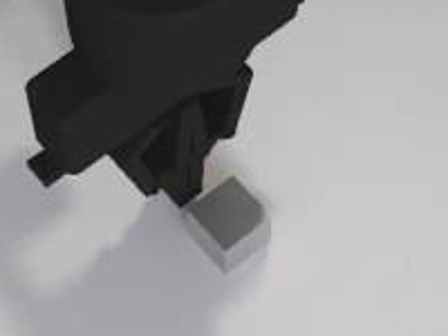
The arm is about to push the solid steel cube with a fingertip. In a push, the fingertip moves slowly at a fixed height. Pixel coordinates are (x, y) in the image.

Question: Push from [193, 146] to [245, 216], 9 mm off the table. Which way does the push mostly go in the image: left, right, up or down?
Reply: down

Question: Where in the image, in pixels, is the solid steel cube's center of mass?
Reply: [229, 225]

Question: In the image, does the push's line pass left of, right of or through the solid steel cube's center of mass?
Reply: Right of it

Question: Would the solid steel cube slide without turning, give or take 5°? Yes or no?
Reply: No
